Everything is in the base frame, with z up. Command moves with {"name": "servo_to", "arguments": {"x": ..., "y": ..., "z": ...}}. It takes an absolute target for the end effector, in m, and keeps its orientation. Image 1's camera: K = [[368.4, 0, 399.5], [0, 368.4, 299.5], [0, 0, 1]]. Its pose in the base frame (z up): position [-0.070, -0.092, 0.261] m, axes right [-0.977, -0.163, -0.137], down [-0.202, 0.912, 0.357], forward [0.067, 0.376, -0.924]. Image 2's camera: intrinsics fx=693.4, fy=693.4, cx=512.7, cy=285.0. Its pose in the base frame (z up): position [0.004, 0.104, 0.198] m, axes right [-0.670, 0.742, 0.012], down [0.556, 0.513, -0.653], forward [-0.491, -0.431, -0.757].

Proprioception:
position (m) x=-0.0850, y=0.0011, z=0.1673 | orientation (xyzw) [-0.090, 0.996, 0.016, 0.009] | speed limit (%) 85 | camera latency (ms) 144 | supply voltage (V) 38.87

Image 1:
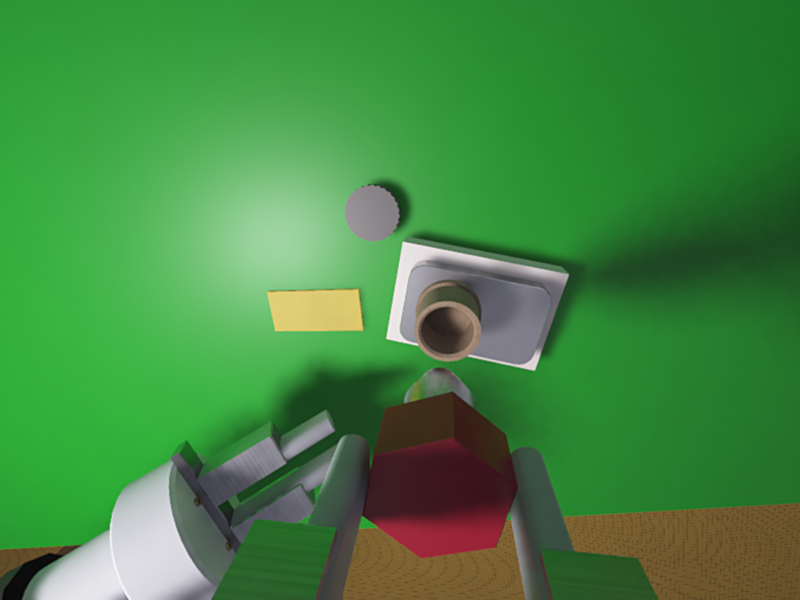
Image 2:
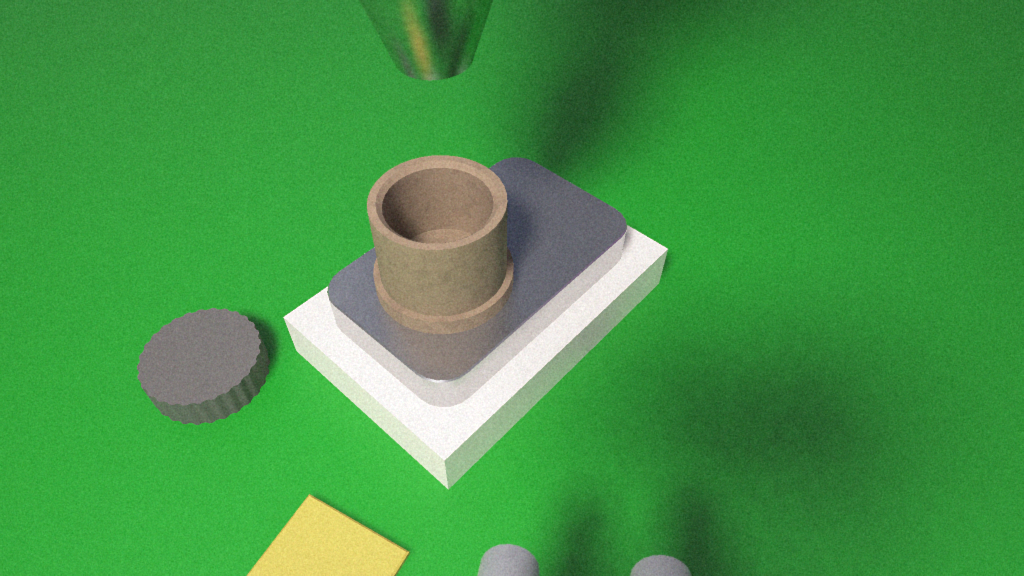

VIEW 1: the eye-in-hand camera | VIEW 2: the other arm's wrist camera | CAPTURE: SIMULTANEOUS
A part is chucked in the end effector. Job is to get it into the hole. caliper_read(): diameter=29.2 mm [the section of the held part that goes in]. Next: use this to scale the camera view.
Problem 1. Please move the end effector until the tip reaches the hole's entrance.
{"name": "servo_to", "arguments": {"x": -0.0865, "y": -0.0039, "z": 0.1231}}
